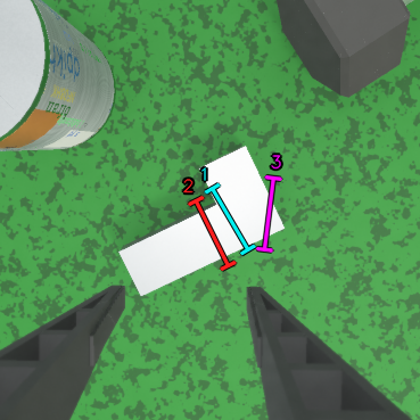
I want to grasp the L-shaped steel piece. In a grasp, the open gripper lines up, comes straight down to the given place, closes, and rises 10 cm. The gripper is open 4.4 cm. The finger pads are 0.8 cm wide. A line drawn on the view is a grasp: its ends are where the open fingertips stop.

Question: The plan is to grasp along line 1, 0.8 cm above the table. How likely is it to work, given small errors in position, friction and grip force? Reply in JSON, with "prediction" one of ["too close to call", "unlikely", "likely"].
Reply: {"prediction": "unlikely"}
